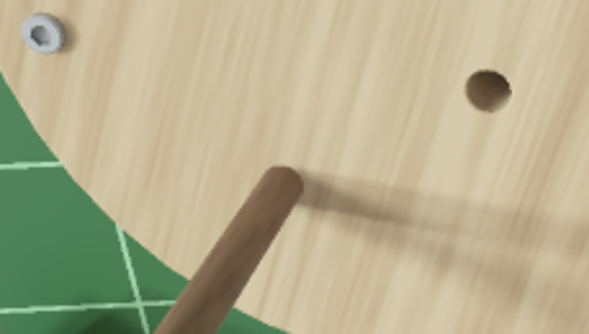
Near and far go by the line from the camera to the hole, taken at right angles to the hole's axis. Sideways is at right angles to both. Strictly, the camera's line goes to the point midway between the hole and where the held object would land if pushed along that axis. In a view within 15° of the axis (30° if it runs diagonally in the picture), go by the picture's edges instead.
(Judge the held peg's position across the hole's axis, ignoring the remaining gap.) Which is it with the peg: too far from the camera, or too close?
Too far from the camera, 24.1 mm.

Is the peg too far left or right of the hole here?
left
